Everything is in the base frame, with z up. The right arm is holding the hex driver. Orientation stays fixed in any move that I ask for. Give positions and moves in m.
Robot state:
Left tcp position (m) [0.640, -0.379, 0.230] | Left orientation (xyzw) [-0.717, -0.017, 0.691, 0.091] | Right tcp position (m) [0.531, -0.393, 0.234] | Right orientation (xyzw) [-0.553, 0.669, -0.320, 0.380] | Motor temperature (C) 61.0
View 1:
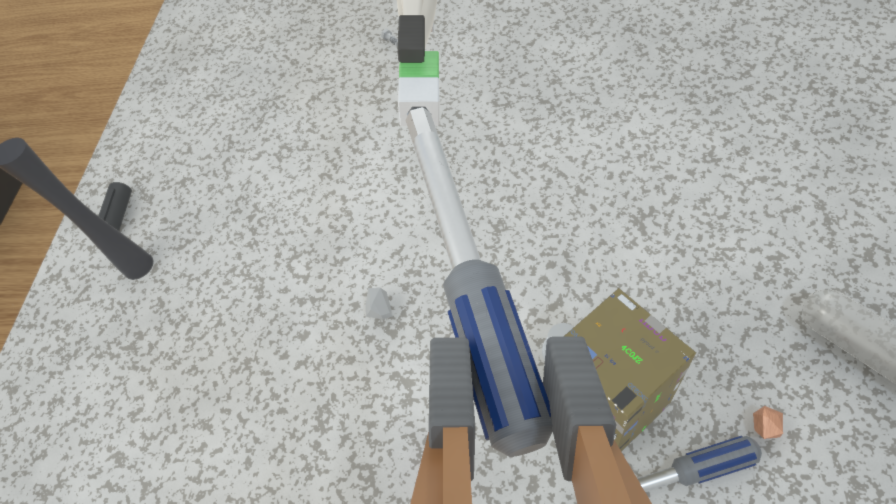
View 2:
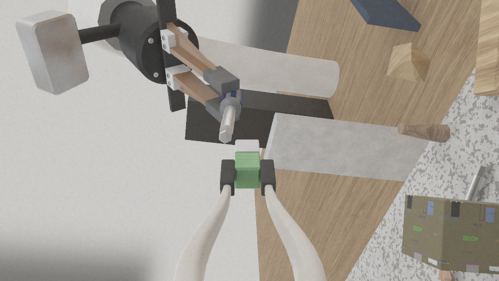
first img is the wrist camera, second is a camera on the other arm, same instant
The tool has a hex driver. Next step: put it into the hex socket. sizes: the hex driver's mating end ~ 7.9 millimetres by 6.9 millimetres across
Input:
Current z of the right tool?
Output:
0.234
